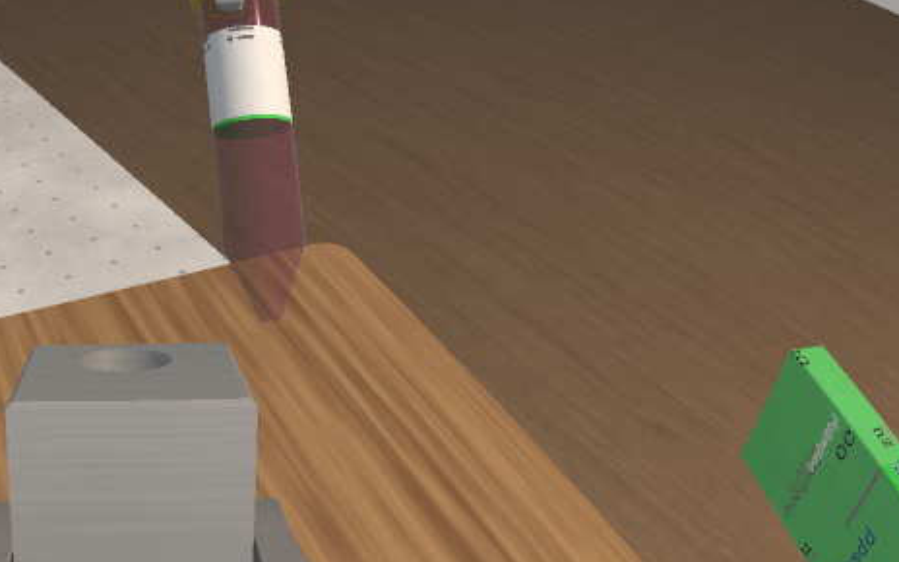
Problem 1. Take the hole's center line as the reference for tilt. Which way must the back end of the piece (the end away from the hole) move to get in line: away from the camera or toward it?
Toward it
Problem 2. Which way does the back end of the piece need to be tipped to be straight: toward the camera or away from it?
The back end needs to be tipped toward the camera.
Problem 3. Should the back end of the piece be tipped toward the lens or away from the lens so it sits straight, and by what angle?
Toward the lens, 14°
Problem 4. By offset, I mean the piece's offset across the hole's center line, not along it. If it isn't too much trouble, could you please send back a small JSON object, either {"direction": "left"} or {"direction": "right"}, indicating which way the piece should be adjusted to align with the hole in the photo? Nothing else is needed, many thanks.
{"direction": "left"}
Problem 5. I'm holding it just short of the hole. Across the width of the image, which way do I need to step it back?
To the left.
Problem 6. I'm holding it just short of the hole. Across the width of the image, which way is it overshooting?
To the right.
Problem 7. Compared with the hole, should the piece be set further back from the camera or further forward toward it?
Further forward
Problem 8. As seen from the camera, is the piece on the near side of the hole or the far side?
far
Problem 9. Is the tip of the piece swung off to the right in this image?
Yes.
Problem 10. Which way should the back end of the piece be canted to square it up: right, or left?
It should be canted right.
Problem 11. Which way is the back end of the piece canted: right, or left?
It's canted left.
